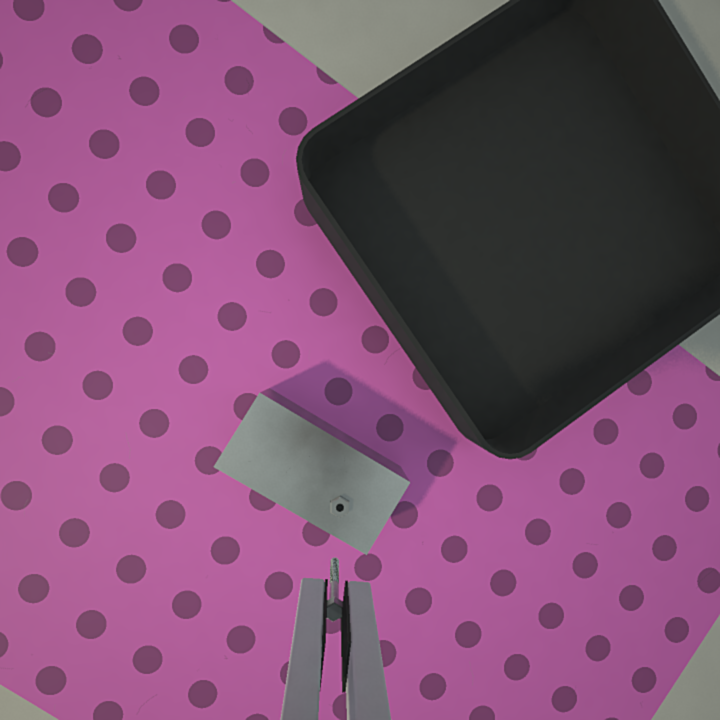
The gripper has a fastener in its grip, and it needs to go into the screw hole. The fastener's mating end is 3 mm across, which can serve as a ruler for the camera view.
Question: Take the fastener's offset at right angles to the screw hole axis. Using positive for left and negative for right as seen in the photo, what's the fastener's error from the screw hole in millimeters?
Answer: +2.4 mm
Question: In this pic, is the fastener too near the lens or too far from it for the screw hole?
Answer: Too far
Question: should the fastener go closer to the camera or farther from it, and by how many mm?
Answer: closer to the camera, 1.5 mm
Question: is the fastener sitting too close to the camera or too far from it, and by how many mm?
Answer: too far from the camera, 1.5 mm
